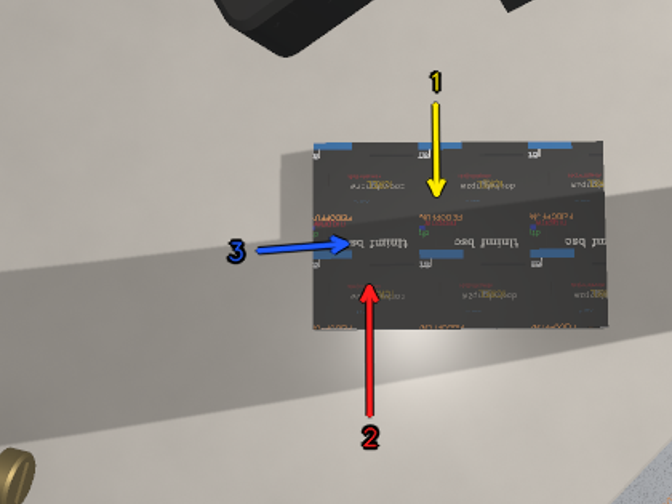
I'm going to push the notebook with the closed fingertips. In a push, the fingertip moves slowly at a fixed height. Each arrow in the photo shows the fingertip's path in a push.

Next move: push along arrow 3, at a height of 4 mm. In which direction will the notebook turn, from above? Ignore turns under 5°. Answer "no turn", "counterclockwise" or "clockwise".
no turn
